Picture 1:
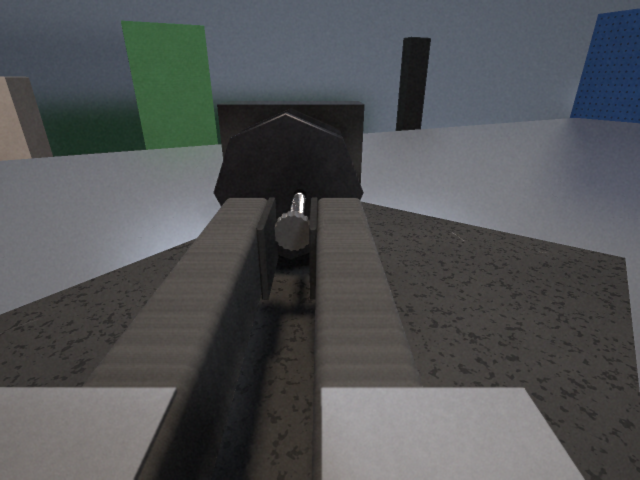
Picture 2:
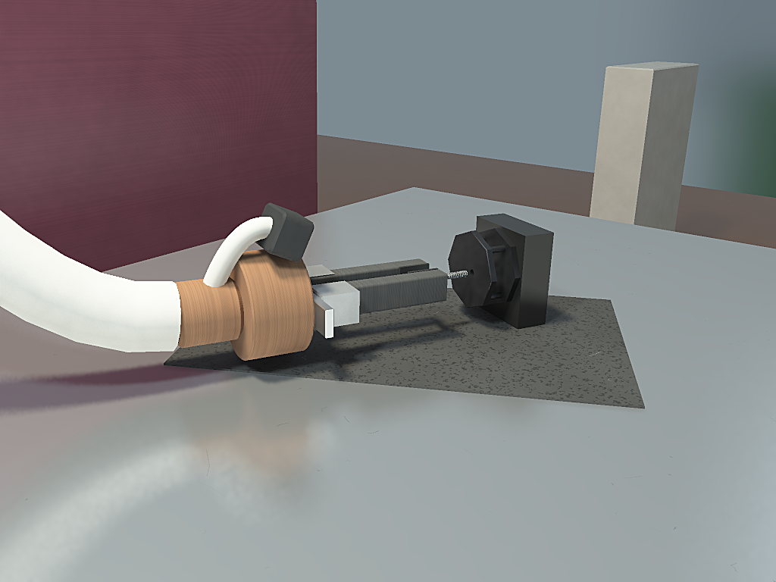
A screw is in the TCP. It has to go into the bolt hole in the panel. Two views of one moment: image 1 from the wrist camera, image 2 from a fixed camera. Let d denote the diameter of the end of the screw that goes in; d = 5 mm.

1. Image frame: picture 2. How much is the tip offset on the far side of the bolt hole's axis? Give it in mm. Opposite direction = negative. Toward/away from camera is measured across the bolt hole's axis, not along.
-0.1
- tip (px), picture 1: x=299, y=198
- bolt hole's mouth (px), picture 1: x=300, y=195
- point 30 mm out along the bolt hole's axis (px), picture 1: x=295, y=221
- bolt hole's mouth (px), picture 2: x=471, y=272
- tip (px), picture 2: x=466, y=273
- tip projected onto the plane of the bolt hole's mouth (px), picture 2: x=471, y=272
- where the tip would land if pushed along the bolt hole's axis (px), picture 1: x=300, y=194
